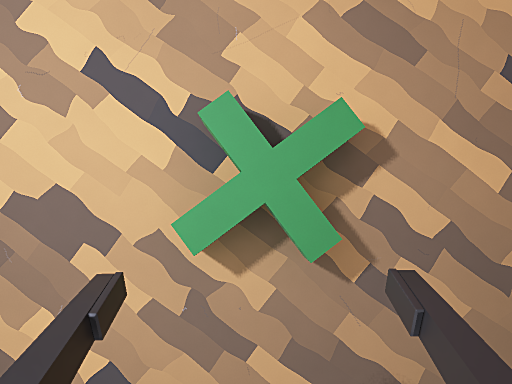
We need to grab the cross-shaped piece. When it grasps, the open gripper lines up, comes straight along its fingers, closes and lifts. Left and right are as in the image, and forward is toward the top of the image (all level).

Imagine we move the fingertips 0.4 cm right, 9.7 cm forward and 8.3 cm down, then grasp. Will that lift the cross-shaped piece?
No.

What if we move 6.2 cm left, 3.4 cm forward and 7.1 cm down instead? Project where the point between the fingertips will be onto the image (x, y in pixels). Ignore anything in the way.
[140, 190]

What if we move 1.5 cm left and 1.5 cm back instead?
[209, 329]
